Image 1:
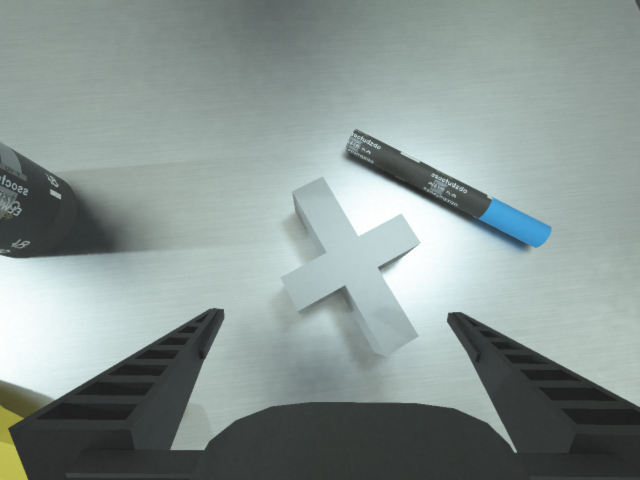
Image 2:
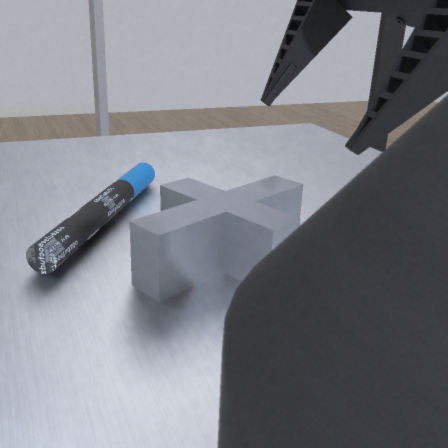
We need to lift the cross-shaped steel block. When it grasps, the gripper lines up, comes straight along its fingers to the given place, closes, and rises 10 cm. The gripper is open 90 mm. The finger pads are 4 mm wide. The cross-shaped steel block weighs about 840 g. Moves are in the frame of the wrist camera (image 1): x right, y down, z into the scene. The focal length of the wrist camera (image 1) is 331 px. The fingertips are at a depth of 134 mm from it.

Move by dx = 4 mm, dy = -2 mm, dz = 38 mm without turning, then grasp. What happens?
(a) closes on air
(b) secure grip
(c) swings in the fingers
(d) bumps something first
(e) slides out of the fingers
a
